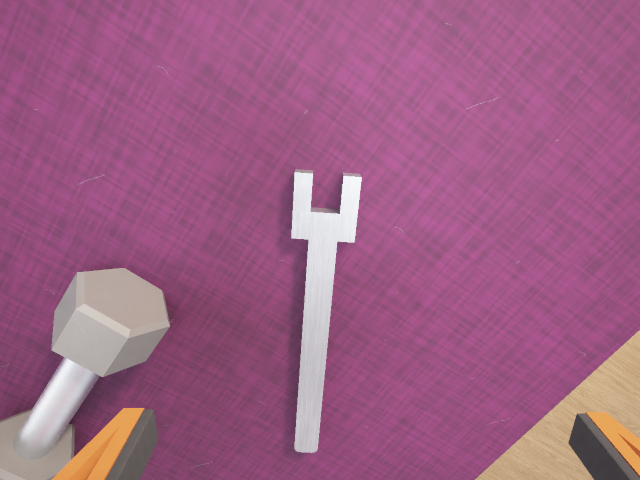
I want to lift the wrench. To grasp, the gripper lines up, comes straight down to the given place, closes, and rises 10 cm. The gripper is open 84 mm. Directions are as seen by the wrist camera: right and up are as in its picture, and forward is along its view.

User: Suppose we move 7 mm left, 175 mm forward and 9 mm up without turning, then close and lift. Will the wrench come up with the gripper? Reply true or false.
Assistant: true
